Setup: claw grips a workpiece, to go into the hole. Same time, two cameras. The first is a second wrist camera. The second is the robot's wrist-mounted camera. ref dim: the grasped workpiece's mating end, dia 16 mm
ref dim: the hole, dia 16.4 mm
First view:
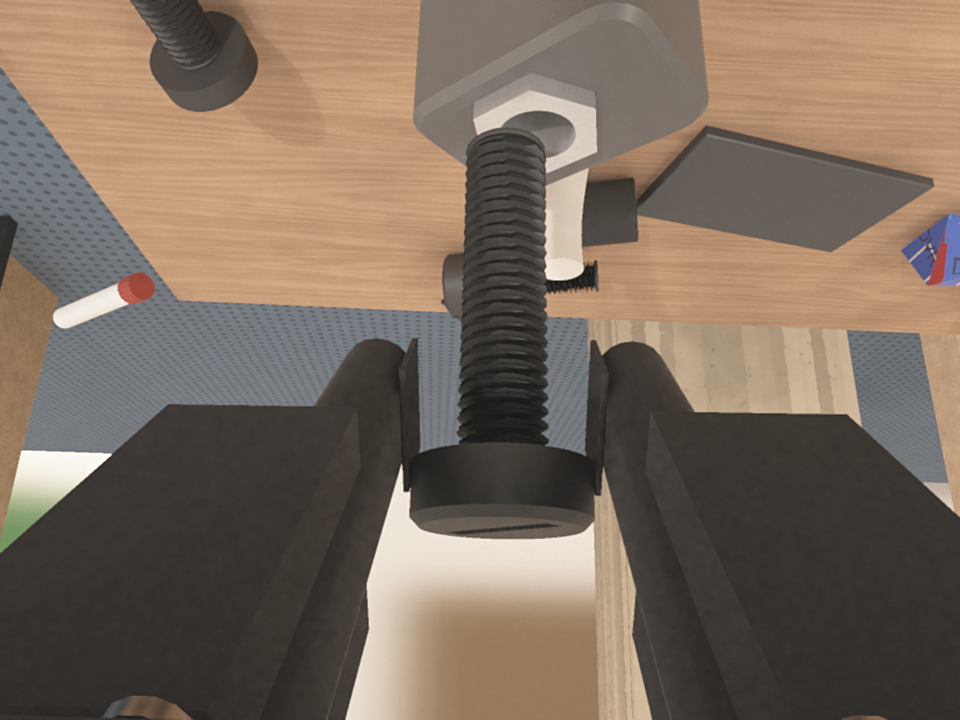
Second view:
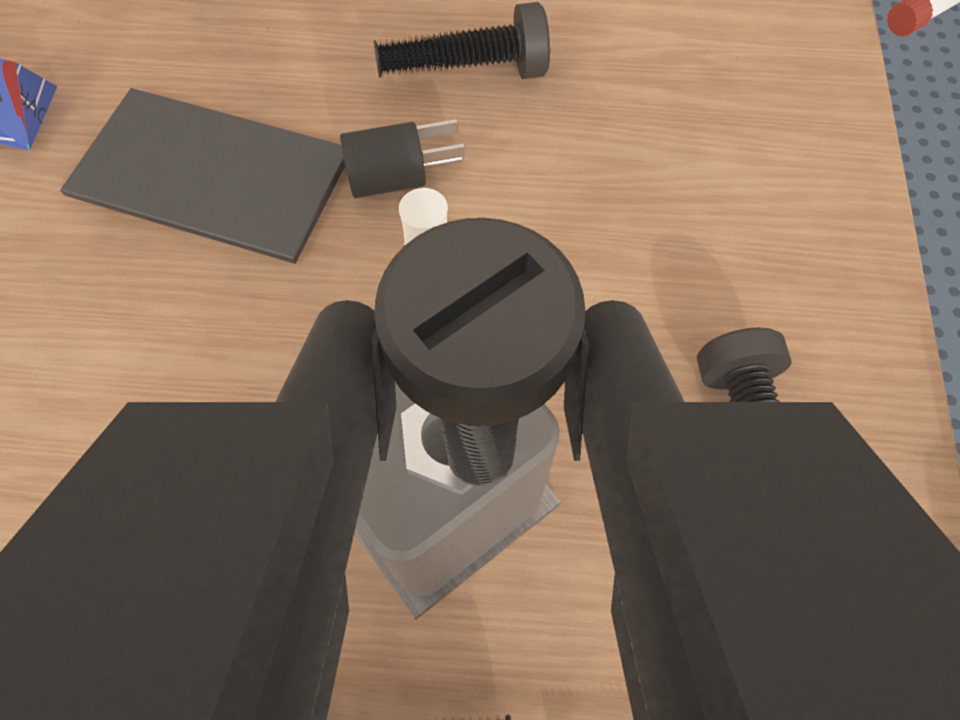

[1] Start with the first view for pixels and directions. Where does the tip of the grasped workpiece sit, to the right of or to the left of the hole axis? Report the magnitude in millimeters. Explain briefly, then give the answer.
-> Tip at (506,150), hole at (536,136)
Gap along the axis ≈ 9.6 mm
Pushed straight in, it lands at (506,110)
Its miss has a component of 30.3 px to the left
Scale that way ≈ 4.85 px/mm
Offset = 30.3 / 4.85 = 6.2 mm
So: left, 6.2 mm

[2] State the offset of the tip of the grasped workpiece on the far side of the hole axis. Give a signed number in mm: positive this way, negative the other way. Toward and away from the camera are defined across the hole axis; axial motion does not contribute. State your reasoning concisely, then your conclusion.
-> The first view: tip at (506,150), hole at (536,136)
The second view: tip at (479,454), hole at (453,434)
Let g be the gap along the axis, d the offset away from the first view's camera, and s the offset to the right in the first view
s ≈ -6.3 mm
In the first view it looks 2.6 mm out along the axis: 0.8 g + 0.6 d + 0.01 s = 2.6
In the second view it looks -5.2 mm out along the axis: 0.32 g + 0.94 d + 0.08 s = -5.2
Solving: g = 9.5 mm, d = -8.2 mm
So: -8.2

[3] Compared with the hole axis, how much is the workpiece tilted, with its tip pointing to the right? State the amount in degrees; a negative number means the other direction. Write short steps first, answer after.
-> Tip at (506,150)
50 mm back along its center line: (503,392)
If it were straight, that would be at (503,392)
The difference has a component of 0.0 px to the right
At about 5.75 px/mm, that's 0.0 / 5.75 = 0.0 mm
Its rear end leans asin(0.0 / 50) = 0° that way
So: 0
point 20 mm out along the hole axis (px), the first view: (537,218)
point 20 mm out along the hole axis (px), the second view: (451,405)
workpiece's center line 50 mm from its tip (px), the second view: (479,366)
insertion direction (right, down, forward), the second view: [0.00, 0.41, 0.91]
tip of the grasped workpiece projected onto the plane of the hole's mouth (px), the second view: (479,465)
